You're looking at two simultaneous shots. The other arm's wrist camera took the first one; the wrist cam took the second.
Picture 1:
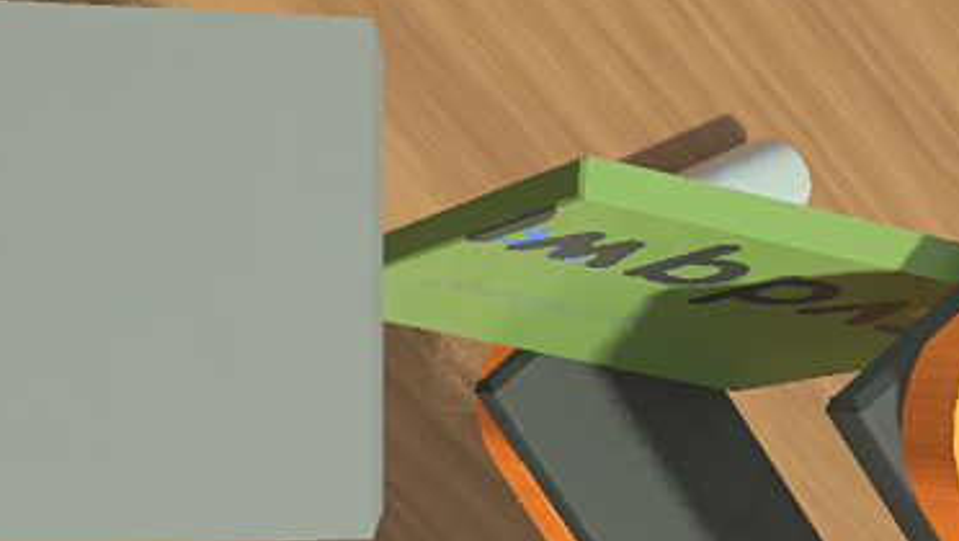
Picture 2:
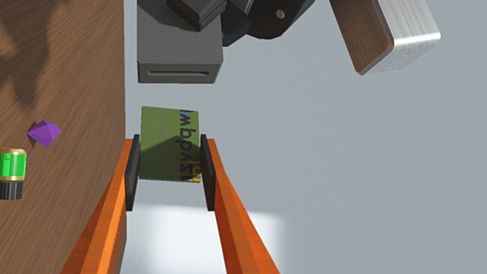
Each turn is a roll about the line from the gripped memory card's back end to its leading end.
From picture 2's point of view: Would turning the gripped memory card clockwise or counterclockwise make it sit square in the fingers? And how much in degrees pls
counterclockwise, 10°
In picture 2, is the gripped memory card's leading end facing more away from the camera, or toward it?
away
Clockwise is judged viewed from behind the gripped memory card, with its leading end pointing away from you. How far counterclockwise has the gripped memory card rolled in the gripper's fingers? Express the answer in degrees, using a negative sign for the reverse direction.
-10
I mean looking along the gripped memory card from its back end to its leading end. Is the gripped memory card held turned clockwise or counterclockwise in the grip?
clockwise
